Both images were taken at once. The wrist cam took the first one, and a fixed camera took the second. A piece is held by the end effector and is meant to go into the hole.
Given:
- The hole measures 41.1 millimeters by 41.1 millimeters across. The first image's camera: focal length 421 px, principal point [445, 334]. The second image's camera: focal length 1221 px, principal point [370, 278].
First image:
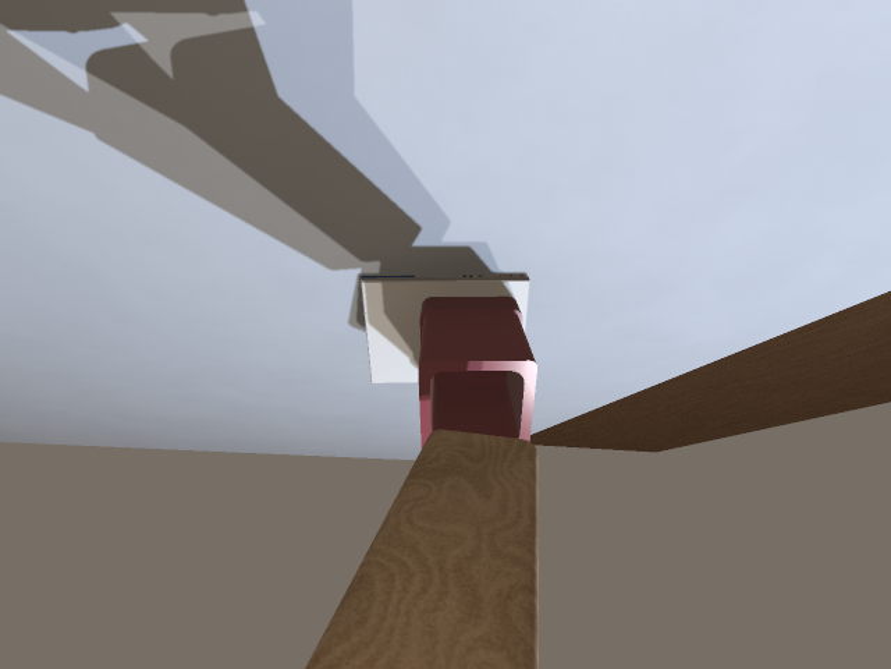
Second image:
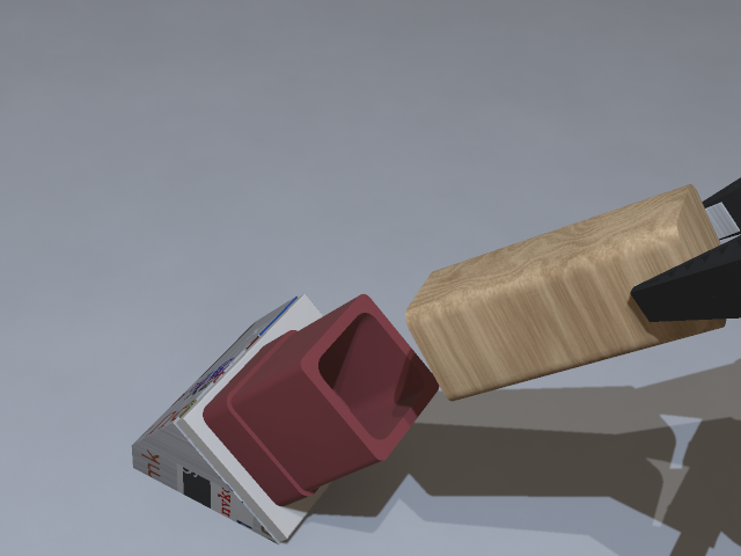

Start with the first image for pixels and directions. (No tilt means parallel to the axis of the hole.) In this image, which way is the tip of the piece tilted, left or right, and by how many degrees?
Right, 10 degrees
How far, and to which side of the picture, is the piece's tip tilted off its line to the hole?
10° to the right
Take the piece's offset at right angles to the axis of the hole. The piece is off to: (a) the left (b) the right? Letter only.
a
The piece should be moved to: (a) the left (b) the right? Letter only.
b
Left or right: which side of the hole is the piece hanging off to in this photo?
left
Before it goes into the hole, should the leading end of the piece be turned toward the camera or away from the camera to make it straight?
toward
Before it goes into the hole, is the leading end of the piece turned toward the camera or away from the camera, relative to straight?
away
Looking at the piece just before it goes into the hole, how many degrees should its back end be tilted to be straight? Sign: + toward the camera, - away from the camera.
-14°
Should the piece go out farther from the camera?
No
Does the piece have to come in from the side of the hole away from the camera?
Yes
